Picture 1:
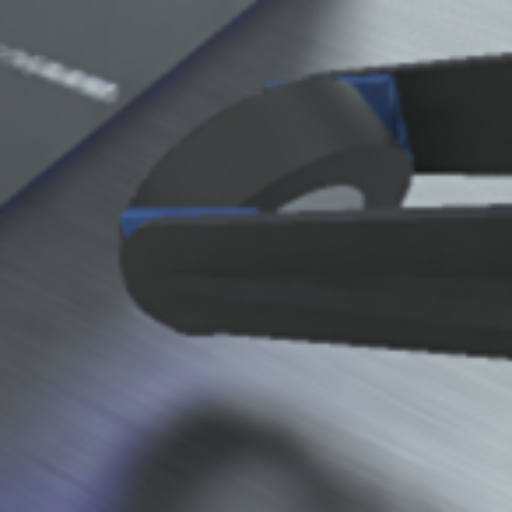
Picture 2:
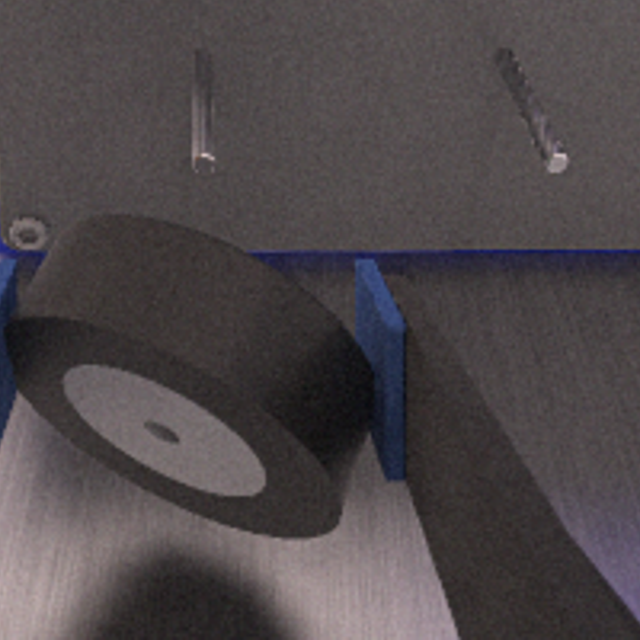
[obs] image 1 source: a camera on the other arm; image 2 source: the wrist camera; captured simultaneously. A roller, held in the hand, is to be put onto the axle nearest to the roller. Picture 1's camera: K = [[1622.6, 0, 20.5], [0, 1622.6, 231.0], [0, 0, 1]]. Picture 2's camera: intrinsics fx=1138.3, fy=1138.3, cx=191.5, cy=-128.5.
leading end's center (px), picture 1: (239, 175)
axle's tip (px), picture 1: (113, 93)
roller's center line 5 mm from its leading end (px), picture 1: (257, 200)
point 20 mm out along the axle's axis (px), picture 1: (227, 133)
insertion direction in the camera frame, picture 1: [-0.83, -0.33, 0.45]
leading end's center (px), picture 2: (210, 323)
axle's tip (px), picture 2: (204, 165)
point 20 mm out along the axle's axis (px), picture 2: (206, 263)
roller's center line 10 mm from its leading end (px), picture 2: (176, 399)
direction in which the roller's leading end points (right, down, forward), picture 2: [0.41, -0.62, 0.67]
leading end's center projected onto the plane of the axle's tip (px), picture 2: (207, 205)
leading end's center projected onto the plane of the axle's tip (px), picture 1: (112, 130)
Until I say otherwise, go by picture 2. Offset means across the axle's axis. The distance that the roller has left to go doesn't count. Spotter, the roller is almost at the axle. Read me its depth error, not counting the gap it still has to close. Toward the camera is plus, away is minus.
-6.9 mm
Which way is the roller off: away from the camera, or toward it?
away
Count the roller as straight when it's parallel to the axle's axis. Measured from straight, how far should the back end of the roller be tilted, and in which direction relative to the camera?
21°, toward the camera
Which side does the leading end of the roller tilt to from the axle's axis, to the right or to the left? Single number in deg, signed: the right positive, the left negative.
+25
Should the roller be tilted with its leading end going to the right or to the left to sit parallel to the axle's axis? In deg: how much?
left, 25 degrees
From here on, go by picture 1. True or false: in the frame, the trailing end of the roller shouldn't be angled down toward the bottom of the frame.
True
